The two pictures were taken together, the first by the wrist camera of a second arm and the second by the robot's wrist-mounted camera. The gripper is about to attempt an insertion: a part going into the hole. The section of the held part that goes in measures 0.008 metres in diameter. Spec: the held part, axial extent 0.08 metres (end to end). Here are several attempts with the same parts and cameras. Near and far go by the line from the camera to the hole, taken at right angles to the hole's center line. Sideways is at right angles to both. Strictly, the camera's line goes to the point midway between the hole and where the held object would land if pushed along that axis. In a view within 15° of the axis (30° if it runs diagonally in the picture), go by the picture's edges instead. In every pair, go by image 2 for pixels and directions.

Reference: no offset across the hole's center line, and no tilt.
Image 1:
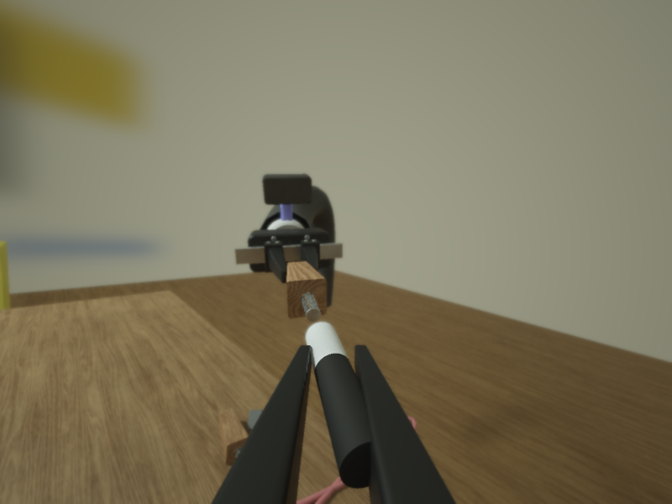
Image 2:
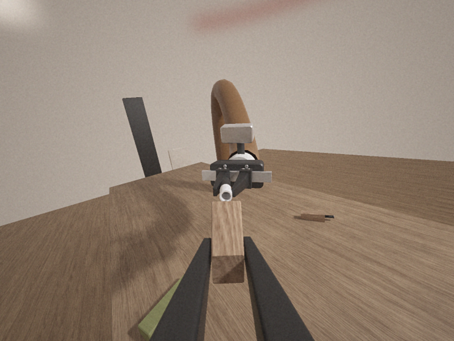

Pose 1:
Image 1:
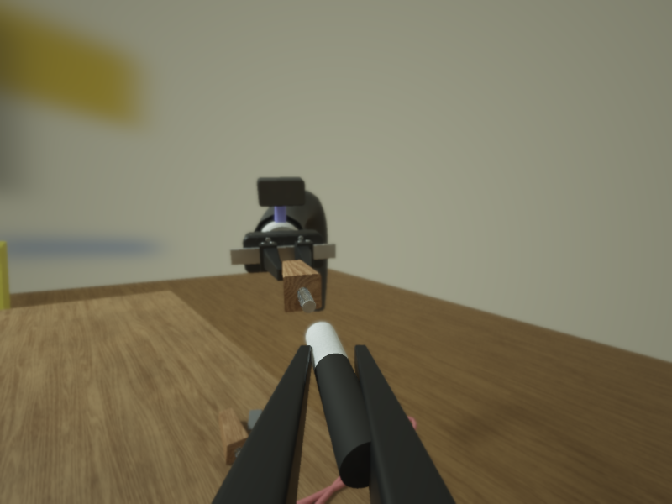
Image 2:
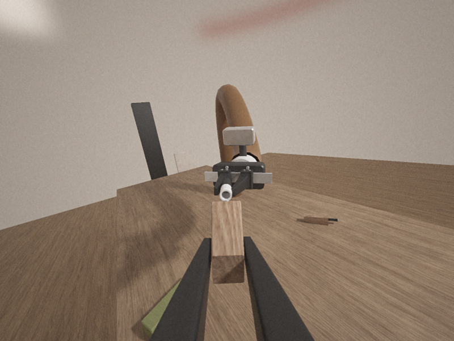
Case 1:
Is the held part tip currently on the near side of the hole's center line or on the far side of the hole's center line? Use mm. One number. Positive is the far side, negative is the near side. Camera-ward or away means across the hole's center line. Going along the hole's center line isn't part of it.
-1.2
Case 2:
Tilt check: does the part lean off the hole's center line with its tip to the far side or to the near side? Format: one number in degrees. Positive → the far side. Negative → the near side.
-1
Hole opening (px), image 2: (225, 195)

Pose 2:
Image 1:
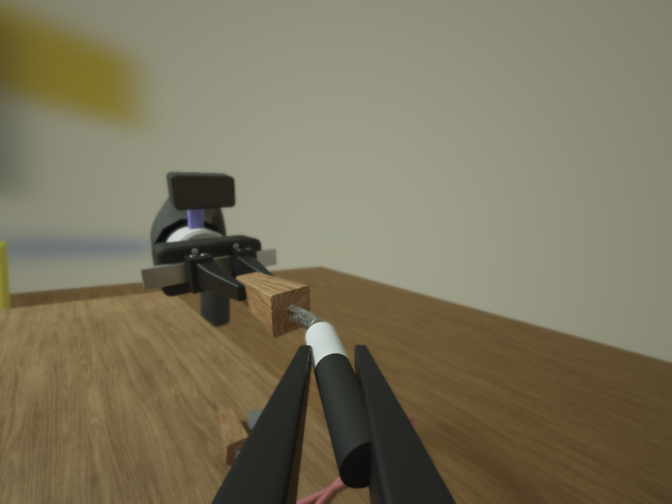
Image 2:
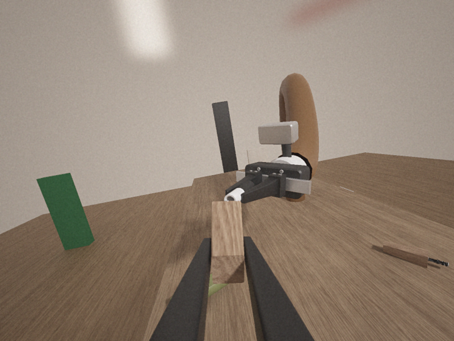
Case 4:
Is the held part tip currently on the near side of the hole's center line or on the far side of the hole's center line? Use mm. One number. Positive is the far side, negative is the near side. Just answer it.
0.0
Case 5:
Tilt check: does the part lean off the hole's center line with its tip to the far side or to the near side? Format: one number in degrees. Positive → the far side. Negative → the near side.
21
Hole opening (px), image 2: (230, 201)

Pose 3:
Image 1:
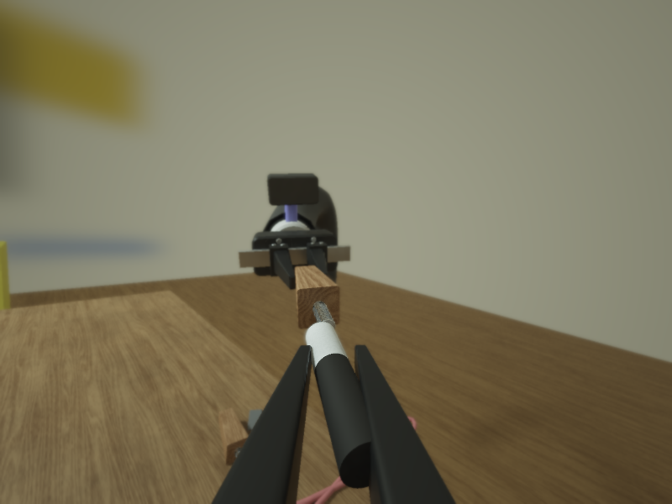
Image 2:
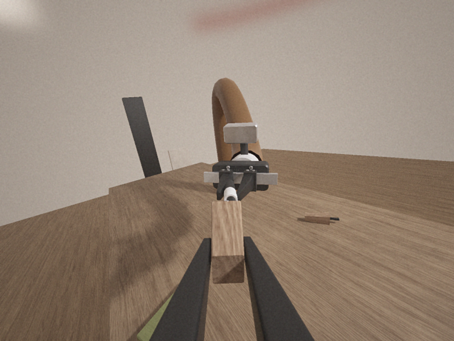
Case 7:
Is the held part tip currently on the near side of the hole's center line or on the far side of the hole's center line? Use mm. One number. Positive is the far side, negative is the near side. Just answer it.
0.0
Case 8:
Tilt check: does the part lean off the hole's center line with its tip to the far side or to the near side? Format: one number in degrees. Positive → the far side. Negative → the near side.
0
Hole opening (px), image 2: (230, 200)

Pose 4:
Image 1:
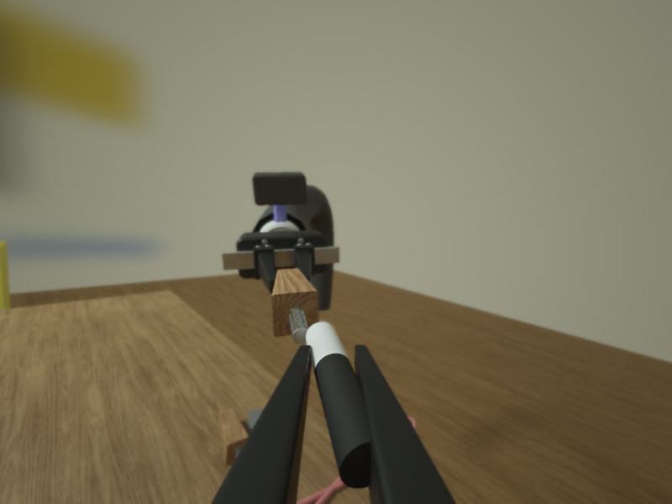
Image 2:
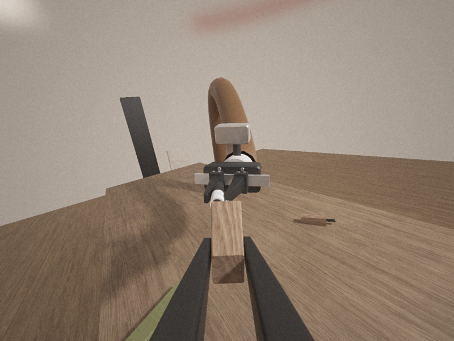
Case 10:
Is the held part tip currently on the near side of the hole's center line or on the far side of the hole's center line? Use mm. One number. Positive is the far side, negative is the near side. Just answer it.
-0.8
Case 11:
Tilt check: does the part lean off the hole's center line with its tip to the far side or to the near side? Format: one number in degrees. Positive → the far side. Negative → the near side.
0
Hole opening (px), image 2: (217, 204)
